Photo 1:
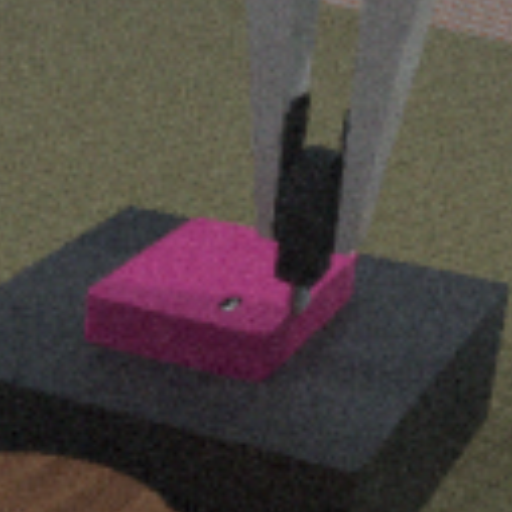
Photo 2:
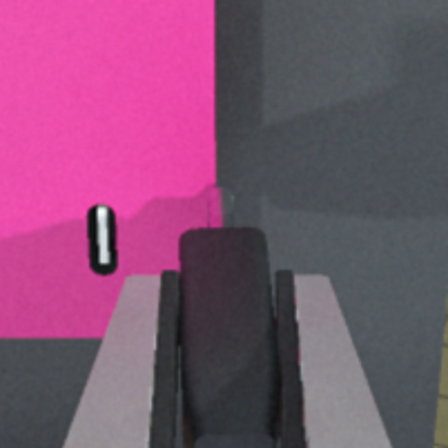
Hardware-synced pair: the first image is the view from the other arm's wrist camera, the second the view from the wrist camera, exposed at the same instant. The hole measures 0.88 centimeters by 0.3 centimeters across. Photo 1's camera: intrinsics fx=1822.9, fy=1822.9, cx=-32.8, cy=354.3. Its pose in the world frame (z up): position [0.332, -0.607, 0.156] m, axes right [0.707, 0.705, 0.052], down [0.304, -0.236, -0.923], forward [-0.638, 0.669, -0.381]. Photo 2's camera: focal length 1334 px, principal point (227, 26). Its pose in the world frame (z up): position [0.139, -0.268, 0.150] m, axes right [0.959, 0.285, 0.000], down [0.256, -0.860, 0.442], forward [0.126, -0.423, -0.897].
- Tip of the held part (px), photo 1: (297, 308)
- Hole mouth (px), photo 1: (230, 302)
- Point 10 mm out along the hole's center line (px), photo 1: (236, 251)
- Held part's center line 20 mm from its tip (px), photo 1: (311, 208)
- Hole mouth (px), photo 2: (102, 240)
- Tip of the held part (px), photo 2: (219, 218)
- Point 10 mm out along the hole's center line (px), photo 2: (93, 303)
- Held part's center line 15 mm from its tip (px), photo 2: (225, 329)
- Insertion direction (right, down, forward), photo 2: [0.00, -0.44, 0.90]
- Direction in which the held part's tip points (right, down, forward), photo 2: [-0.04, -0.54, 0.84]
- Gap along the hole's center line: 0.6 mm
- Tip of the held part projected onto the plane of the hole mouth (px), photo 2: (219, 215)
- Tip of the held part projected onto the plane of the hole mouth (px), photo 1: (296, 311)
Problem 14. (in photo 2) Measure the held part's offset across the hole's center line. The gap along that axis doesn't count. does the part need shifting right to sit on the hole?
no
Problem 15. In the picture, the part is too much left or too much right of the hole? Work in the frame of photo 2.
Too much right
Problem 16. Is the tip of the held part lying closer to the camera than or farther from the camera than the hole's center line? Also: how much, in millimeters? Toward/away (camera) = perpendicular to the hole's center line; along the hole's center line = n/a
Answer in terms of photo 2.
4.0 mm closer
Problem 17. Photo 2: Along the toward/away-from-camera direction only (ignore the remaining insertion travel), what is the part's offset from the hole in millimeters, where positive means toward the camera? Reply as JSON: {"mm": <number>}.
{"mm": 4.0}
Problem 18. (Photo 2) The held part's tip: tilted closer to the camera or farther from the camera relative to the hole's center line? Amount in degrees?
6° closer
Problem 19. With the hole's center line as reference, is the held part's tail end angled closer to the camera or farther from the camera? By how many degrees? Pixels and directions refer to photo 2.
6° farther
